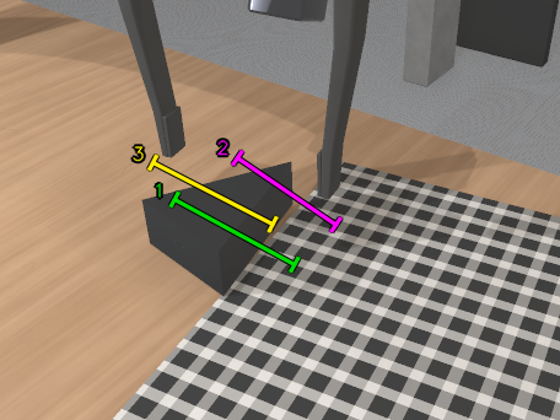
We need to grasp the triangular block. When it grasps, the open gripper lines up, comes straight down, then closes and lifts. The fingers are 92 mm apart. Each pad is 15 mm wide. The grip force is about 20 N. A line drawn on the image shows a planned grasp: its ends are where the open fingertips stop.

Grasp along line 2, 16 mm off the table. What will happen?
It's held firmly, and lifts cleanly.
